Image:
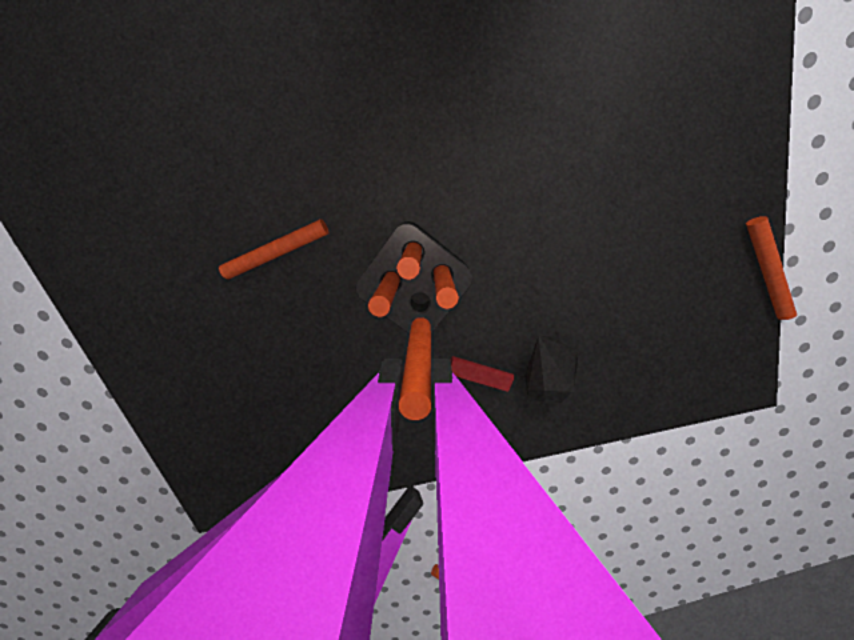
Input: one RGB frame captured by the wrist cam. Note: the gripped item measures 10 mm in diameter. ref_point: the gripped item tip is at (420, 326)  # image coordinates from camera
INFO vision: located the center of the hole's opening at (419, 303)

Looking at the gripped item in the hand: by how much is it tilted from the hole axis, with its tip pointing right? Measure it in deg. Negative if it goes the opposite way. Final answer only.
0.5
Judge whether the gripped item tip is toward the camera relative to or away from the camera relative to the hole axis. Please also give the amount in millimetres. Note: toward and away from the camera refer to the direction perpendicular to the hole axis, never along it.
Away, 1.0 mm
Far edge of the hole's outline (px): (419, 312)
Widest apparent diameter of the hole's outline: 19 px
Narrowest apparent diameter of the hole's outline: 18 px
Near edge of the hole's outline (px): (420, 294)
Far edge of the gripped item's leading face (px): (420, 335)
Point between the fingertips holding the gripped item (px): (416, 375)
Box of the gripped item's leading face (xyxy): [411, 317, 430, 336]
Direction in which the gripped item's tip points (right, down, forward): [0.01, -0.31, 0.95]
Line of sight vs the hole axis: 15.4°
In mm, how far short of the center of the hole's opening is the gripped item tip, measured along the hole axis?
Unclear from this far: roughly 29 to 52 mm. A closer look would settle it.
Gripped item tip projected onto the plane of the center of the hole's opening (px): (422, 304)
